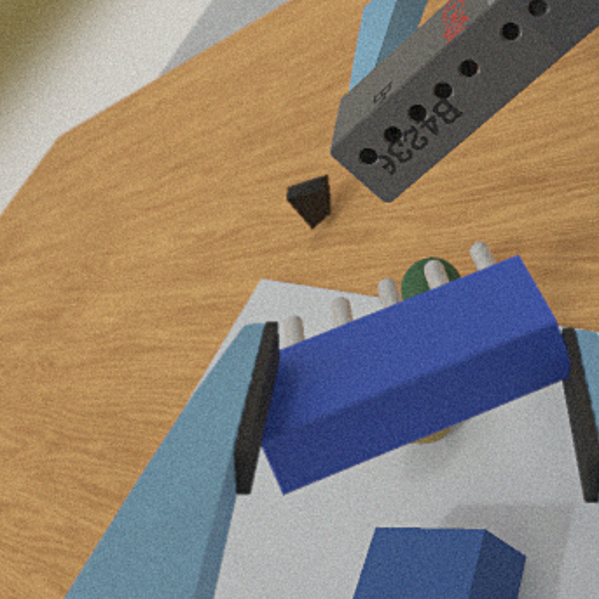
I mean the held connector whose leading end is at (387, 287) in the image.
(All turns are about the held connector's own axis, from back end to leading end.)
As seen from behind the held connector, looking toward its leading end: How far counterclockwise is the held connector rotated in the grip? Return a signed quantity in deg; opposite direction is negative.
19
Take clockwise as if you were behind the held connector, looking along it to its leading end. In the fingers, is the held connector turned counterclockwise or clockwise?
Counterclockwise
